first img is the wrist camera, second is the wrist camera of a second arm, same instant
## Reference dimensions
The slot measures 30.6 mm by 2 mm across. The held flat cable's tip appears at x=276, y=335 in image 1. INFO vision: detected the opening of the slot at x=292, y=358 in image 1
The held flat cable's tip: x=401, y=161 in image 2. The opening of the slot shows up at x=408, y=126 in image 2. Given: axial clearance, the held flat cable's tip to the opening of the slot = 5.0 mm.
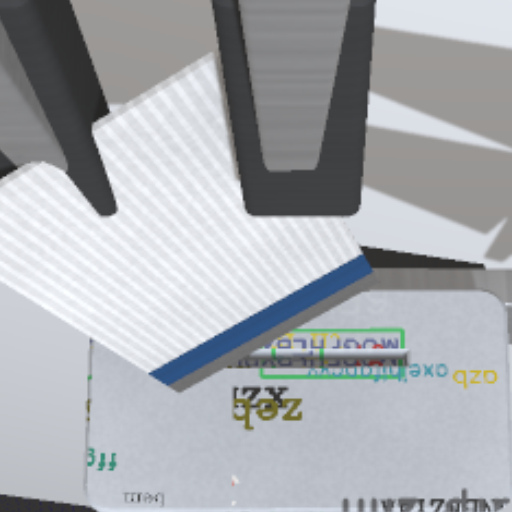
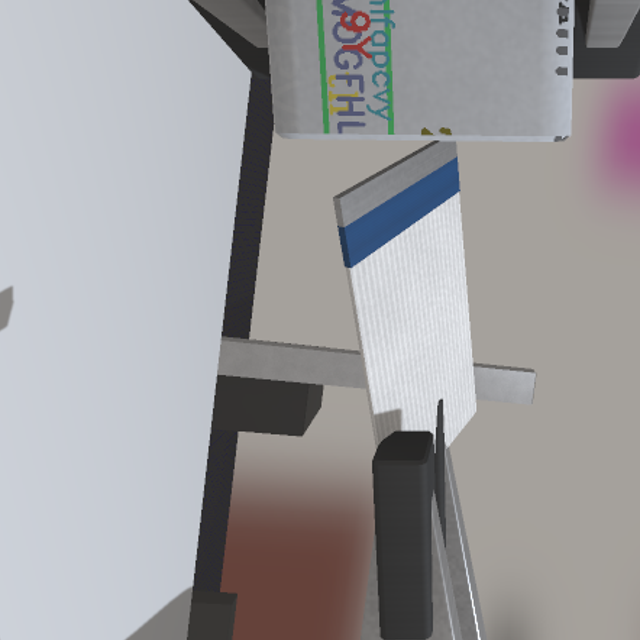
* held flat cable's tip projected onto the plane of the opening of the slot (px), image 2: x=399, y=125

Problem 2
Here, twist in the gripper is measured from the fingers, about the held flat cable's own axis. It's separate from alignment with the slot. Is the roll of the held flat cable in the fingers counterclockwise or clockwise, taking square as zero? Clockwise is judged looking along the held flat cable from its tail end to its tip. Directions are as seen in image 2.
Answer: counterclockwise

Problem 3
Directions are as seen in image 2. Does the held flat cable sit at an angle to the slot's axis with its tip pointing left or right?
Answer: left

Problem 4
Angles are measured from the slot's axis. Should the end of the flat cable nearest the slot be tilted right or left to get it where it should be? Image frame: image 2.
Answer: right
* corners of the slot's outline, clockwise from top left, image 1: x=177, y=351, x=407, y=350, x=407, y=365, x=177, y=365

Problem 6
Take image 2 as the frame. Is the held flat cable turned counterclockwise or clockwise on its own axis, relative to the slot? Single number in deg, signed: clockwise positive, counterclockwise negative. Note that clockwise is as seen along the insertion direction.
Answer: -25

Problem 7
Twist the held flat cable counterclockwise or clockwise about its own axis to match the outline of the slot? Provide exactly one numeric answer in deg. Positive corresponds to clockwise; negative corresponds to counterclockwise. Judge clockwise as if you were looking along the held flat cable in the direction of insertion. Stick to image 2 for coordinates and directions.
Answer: 25
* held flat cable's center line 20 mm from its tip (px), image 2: x=415, y=283

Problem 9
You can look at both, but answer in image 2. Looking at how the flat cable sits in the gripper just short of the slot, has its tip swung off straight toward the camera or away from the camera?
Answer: Its tip has swung 13° toward the camera.

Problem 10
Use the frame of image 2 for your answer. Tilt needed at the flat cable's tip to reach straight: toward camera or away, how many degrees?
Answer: Away, 13°

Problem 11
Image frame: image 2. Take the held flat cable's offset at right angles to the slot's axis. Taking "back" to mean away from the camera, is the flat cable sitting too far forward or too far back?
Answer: too far back

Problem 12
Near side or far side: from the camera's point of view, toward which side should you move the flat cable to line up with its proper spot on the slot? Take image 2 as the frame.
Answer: Near side
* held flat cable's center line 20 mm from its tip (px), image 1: x=225, y=285
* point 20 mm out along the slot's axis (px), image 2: x=412, y=266
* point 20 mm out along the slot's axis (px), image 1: x=287, y=304
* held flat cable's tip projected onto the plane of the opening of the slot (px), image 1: x=277, y=347
